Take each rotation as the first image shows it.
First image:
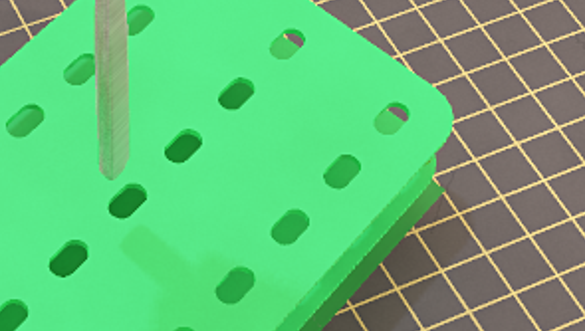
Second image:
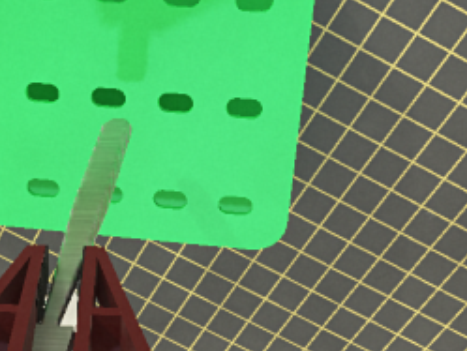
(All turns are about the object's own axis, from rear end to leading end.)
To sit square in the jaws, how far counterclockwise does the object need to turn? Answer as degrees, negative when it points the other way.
-4
